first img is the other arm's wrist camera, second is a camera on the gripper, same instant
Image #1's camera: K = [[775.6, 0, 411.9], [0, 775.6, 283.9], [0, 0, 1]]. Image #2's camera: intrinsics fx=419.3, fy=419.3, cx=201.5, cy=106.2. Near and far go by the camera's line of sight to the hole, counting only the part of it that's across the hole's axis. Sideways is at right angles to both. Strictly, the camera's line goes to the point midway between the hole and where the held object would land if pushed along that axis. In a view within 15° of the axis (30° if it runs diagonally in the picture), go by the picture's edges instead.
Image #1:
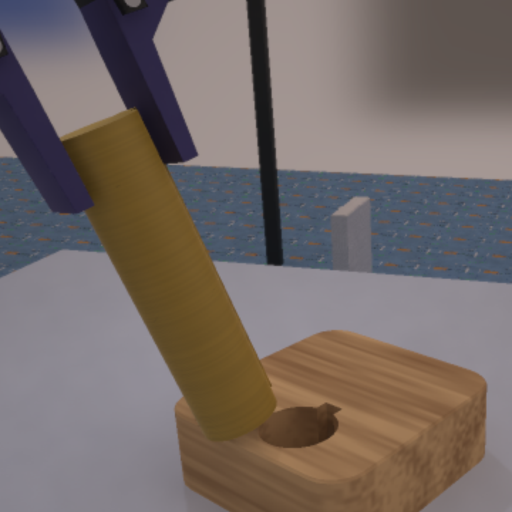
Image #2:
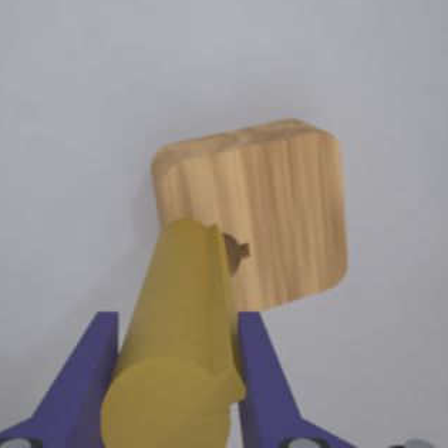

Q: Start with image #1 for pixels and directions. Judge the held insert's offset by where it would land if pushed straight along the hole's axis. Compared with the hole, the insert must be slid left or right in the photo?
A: Right
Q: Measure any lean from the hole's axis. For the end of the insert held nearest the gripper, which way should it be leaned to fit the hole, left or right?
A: right
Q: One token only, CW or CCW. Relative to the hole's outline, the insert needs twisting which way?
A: CW
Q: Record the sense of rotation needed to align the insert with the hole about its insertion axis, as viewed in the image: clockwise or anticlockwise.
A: clockwise
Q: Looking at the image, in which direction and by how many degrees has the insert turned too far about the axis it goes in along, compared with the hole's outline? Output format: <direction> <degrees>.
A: counterclockwise 19
